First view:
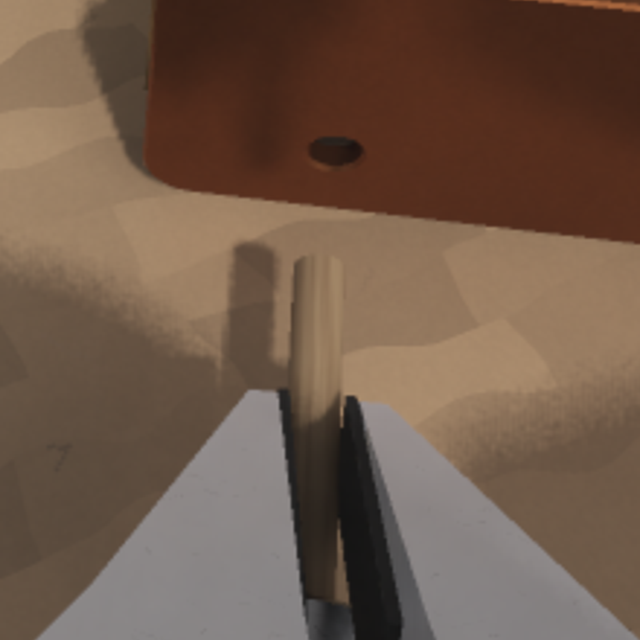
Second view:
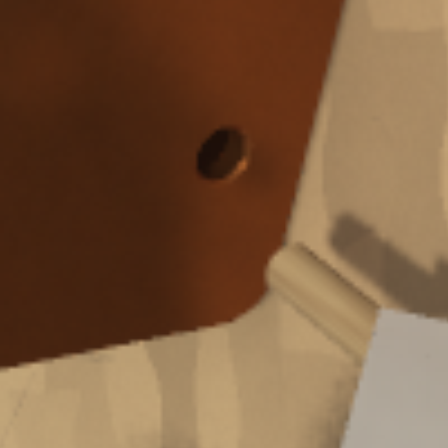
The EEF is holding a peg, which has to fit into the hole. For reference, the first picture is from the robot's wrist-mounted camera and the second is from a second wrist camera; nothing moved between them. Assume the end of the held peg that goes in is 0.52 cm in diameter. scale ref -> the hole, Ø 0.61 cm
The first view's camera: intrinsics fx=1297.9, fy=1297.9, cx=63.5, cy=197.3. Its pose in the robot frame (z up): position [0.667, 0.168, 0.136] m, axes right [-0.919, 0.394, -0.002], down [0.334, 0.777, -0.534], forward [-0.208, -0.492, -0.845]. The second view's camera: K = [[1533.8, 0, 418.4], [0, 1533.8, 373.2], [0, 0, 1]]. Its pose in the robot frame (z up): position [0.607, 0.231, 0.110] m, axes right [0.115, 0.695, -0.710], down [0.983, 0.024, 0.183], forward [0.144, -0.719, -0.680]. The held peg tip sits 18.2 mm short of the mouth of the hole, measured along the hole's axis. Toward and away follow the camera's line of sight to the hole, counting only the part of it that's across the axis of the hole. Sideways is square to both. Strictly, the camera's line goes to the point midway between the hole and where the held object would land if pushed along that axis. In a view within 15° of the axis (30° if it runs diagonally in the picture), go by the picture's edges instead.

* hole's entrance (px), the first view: (334, 154)
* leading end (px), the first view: (319, 267)
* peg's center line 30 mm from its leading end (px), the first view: (307, 549)
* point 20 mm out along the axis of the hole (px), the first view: (328, 308)
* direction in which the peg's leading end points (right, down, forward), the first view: [0.14, -0.83, 0.54]
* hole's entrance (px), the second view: (224, 156)
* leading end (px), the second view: (288, 267)
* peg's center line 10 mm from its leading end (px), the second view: (353, 321)
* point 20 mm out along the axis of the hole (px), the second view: (346, 251)
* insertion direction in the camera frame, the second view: [-0.65, -0.53, 0.54]
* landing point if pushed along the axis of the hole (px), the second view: (178, 178)
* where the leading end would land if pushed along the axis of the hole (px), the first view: (325, 125)

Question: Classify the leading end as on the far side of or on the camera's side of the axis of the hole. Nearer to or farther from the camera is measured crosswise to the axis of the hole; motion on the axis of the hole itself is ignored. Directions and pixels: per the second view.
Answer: camera's side

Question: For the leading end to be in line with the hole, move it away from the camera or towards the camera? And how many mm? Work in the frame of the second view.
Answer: away, 3.2 mm
